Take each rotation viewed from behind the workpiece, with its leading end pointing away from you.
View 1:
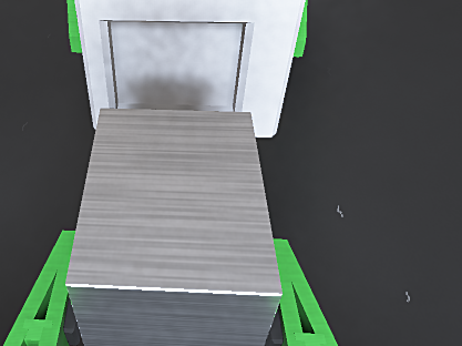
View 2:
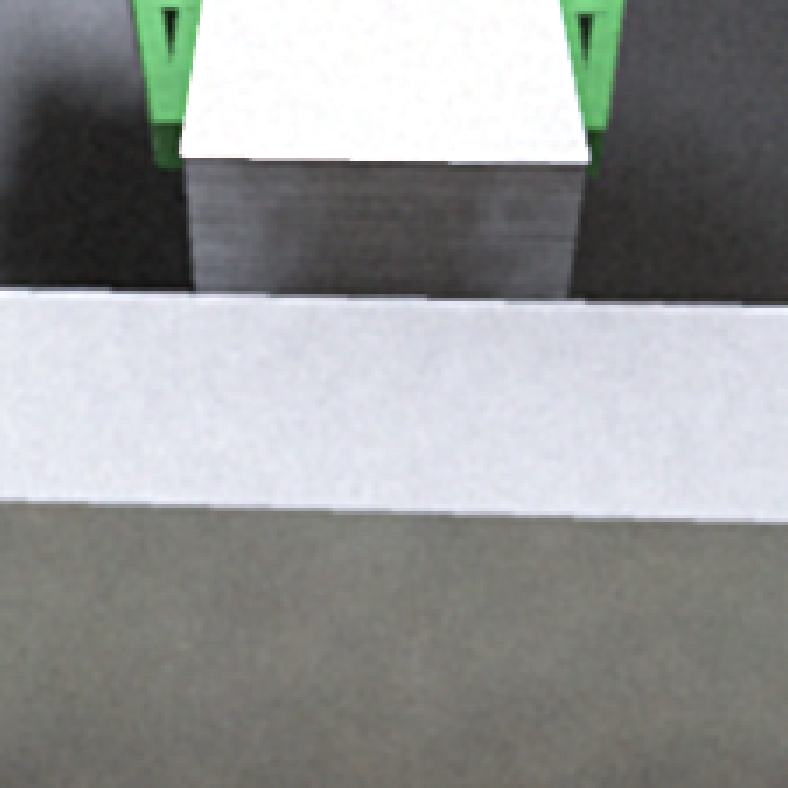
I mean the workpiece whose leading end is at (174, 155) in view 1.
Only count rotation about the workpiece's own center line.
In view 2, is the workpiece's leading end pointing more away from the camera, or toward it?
toward
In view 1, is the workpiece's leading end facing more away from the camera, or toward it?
away
